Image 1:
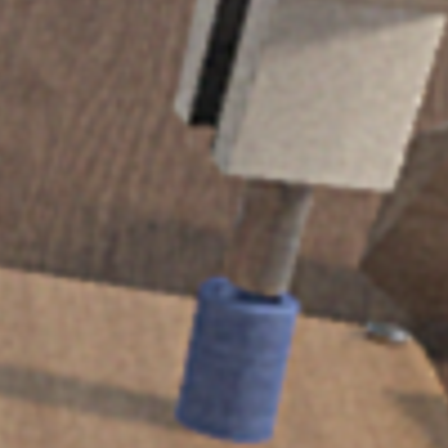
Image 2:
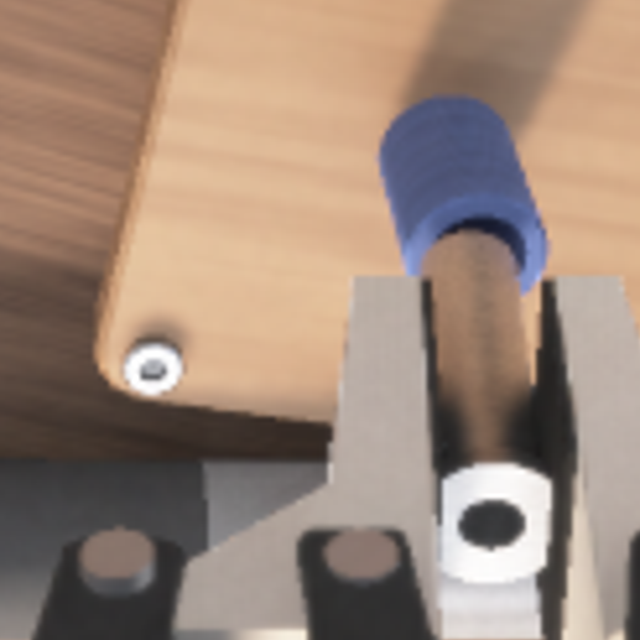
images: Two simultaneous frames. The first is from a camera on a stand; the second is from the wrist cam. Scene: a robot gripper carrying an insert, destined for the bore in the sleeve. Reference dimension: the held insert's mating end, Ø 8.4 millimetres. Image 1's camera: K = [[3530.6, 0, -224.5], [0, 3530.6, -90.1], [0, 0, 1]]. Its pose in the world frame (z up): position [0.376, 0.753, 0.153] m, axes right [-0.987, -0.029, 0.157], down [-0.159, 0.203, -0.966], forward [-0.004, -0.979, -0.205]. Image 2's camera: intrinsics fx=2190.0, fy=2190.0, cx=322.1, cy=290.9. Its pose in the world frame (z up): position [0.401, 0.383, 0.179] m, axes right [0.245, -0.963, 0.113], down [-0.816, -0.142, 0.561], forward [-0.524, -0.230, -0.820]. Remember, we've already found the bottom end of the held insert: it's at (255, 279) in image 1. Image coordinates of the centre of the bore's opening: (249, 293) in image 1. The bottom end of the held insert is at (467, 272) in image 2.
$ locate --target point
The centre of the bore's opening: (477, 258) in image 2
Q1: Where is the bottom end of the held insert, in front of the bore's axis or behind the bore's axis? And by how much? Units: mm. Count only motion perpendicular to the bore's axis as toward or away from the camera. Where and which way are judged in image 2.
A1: in front, 0.4 mm
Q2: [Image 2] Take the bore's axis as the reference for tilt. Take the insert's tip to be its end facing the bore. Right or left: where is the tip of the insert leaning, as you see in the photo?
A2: right
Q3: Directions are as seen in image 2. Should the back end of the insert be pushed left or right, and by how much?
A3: Right, 6°
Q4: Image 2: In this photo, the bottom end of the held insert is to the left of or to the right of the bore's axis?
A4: left
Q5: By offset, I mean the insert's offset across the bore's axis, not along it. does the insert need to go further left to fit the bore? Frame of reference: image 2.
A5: no
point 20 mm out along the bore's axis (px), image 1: (278, 141)
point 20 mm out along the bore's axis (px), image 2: (521, 398)
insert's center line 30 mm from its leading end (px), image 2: (490, 502)
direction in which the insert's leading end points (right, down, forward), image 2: [0.00, -0.57, 0.82]
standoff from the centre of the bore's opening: 2.3 mm
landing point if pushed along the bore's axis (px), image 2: (463, 258)
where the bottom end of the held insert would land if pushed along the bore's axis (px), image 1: (251, 296)
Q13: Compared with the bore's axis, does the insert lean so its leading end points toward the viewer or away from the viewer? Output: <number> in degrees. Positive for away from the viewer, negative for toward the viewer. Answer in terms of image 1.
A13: 6
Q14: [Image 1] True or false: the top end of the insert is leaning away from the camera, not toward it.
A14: False
